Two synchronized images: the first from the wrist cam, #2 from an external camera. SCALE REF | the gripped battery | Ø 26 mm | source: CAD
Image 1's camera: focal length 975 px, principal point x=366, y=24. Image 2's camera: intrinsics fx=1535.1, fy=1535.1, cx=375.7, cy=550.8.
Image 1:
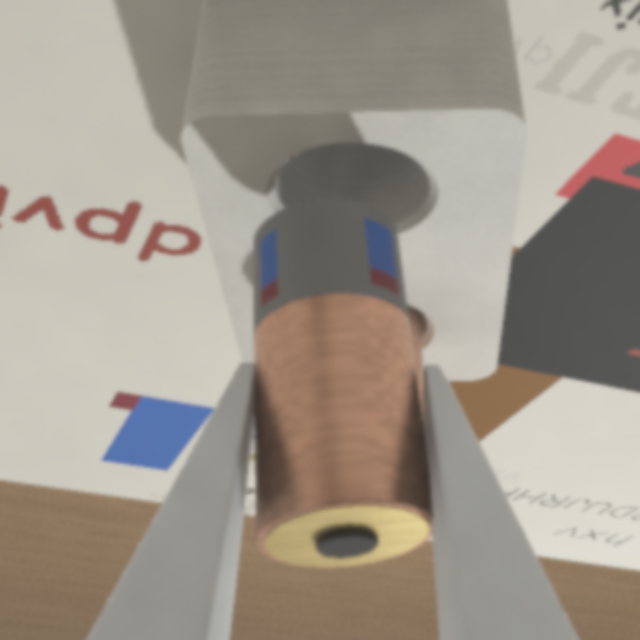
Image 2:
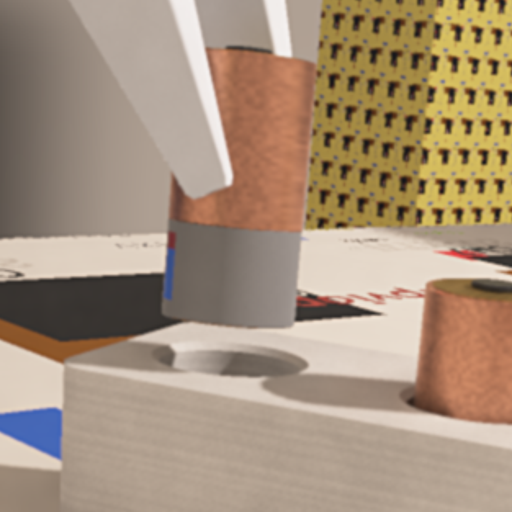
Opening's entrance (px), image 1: x=352, y=195
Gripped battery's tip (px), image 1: x=325, y=240
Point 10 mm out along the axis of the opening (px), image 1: x=351, y=242
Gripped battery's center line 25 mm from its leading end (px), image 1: x=335, y=372
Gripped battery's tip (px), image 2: x=228, y=320
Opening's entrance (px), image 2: x=230, y=358
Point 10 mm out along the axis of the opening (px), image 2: x=233, y=309
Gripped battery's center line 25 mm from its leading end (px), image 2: x=238, y=190
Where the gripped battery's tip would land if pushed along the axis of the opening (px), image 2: x=225, y=363
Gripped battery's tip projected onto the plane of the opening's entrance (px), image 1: x=327, y=199
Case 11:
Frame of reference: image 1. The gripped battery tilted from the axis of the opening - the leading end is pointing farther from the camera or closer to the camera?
Farther
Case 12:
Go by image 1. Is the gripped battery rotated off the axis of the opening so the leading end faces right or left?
Left
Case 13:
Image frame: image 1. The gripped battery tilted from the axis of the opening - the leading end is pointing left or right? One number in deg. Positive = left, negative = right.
5
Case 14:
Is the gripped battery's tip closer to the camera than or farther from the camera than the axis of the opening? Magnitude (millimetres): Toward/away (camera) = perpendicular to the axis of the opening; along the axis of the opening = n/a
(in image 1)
2 mm farther
